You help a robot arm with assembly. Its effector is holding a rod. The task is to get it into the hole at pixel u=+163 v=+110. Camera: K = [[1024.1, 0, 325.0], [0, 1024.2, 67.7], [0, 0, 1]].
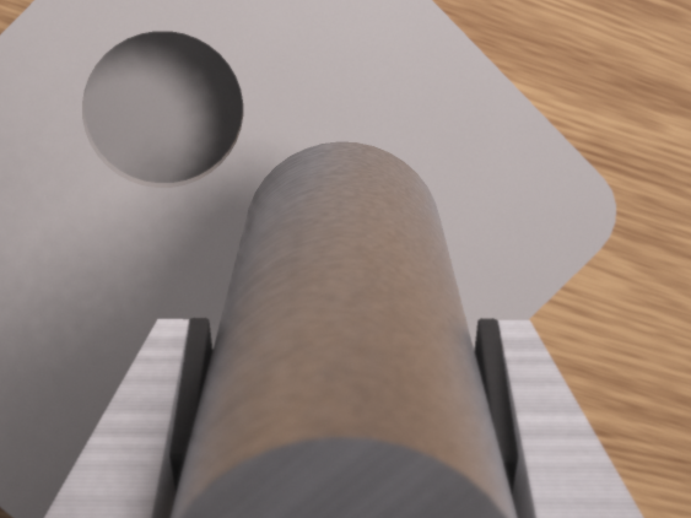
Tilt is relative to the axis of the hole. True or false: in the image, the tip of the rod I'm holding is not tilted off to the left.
True

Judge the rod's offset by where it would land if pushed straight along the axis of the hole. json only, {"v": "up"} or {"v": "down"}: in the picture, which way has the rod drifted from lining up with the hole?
{"v": "down"}

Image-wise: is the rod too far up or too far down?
Too far down

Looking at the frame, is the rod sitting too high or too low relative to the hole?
Too low

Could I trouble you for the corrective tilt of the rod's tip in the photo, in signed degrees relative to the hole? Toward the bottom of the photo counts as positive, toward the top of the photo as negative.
+4°

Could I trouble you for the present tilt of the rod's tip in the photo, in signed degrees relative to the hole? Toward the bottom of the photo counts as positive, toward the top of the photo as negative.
-4°

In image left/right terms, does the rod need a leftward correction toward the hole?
Yes

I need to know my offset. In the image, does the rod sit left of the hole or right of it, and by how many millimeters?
Right of it, 29.3 mm

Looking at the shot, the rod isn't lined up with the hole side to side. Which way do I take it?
Left
